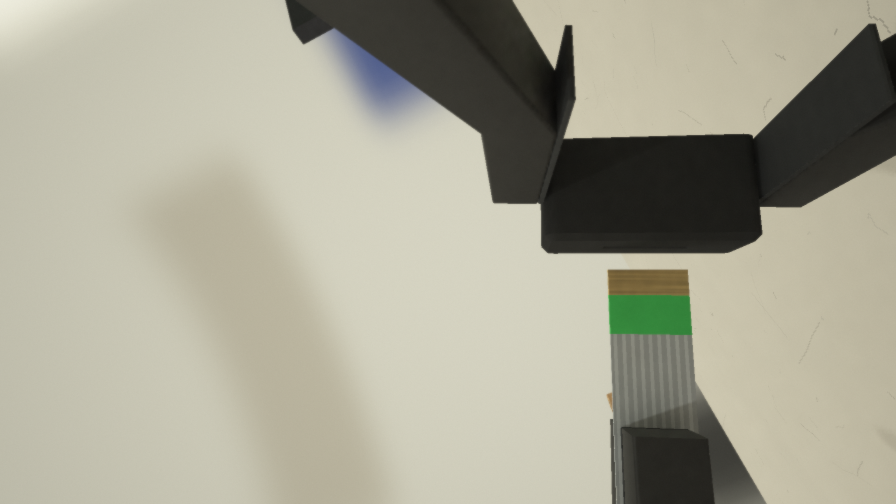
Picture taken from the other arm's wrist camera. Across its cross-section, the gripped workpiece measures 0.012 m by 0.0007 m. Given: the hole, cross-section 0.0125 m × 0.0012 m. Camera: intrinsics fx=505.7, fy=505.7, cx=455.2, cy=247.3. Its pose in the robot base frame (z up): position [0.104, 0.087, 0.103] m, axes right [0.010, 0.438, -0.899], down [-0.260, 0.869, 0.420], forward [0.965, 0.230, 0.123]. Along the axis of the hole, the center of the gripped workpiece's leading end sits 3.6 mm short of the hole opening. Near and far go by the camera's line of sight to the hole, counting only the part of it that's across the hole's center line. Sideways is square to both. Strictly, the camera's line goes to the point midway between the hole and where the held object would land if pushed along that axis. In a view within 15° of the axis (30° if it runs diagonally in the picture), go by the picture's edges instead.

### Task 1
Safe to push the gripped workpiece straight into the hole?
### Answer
Yes. It's lined up and straight, so guide it straight in.

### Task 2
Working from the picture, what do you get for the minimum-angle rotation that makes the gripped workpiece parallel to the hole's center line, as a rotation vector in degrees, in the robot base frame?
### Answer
[0, 0, 0]

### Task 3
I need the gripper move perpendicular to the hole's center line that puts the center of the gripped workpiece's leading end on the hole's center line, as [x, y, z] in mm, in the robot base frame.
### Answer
[0.0, 0.0, 0.0]

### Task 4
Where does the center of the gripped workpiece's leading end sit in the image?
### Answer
[646, 269]

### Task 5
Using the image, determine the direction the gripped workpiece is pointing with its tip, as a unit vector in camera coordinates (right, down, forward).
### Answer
[0.02, -0.98, 0.19]

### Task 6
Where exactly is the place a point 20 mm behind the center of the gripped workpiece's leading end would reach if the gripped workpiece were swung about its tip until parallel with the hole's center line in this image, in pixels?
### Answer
[654, 402]

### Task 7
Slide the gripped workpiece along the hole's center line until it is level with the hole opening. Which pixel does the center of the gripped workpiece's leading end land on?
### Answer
[645, 247]
